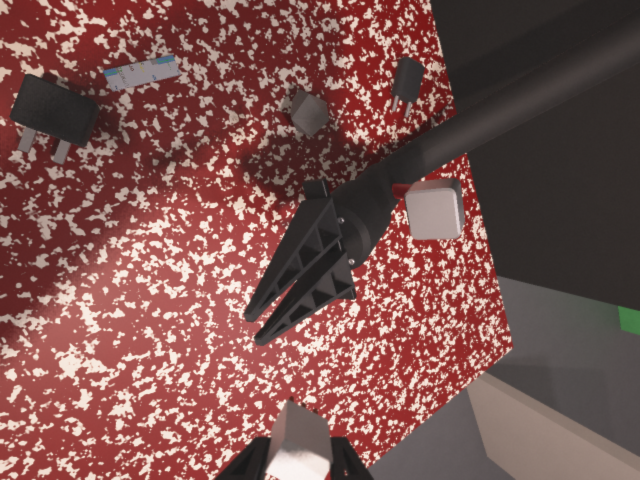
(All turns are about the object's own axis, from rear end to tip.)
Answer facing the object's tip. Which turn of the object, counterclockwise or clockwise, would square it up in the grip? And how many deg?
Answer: 29 degrees clockwise

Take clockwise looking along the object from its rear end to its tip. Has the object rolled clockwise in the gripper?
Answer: Yes
